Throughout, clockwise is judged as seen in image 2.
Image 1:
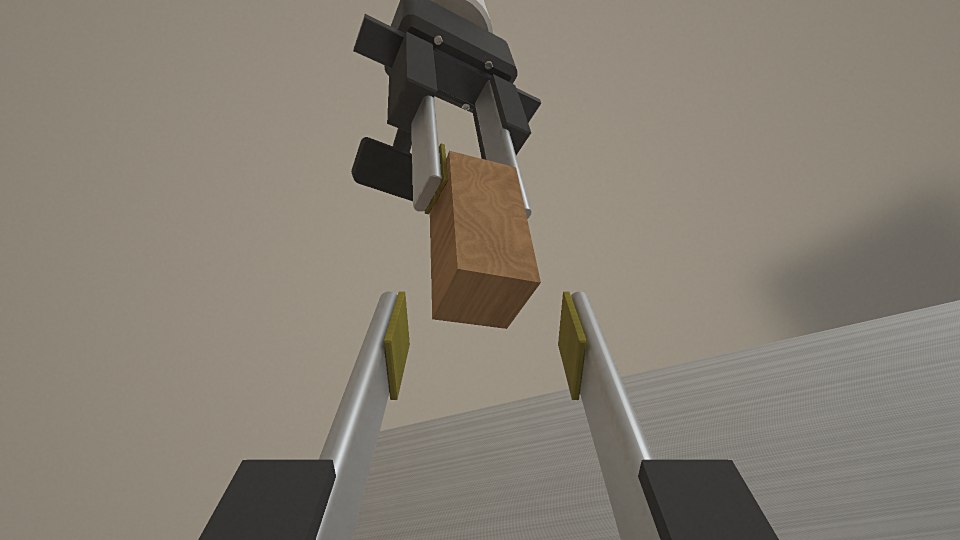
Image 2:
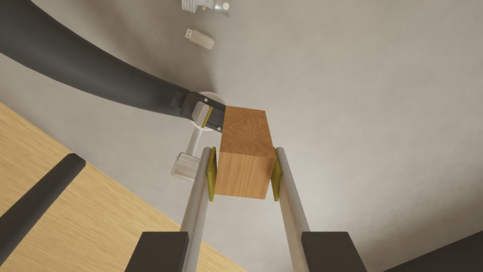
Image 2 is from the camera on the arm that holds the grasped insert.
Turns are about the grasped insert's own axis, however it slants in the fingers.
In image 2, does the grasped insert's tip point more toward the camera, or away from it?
Away
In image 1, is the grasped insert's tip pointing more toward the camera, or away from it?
Toward
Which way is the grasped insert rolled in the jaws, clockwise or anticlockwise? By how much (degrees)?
Clockwise, 8°
